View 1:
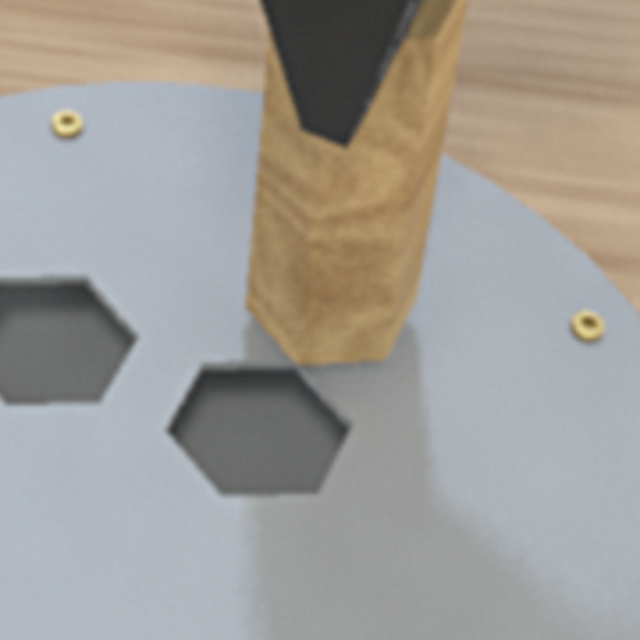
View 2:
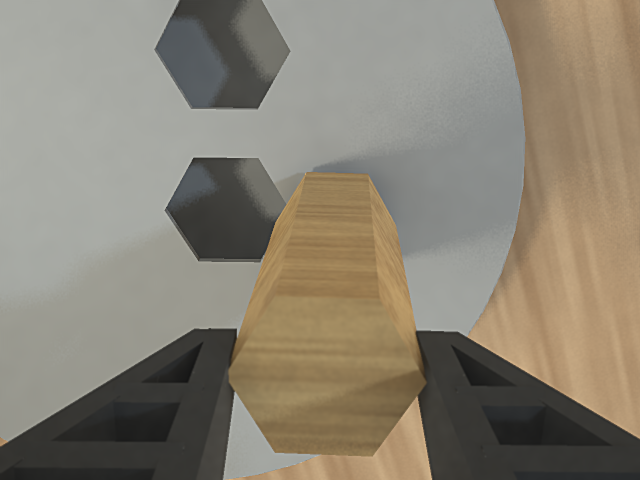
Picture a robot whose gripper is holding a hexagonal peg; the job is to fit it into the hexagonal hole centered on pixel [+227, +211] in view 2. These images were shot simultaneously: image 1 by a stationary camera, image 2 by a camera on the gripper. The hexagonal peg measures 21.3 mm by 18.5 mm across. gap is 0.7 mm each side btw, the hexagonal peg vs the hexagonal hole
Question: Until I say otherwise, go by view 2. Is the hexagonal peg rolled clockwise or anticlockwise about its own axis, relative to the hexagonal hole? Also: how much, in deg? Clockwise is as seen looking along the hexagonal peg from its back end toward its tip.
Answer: Clockwise, 0.5°
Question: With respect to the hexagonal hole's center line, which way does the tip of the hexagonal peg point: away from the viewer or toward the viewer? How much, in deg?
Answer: Away, 2.3°
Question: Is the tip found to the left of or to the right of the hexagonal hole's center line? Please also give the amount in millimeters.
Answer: Right, 19 mm
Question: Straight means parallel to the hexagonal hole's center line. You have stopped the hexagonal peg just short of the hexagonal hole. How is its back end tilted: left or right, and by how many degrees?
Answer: Left, 2.4°
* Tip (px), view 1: (331, 302)
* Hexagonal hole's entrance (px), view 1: (259, 426)
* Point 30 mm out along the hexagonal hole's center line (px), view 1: (289, 271)
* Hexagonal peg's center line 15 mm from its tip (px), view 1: (341, 226)
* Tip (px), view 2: (335, 223)
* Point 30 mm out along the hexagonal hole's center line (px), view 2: (202, 277)
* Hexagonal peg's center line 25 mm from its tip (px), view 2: (332, 272)
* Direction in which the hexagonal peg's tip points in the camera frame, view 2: [0.04, -0.31, 0.95]
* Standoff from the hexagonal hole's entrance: 3 mm
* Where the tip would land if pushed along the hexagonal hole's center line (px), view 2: (335, 218)
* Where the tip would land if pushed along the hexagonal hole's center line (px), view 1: (328, 317)
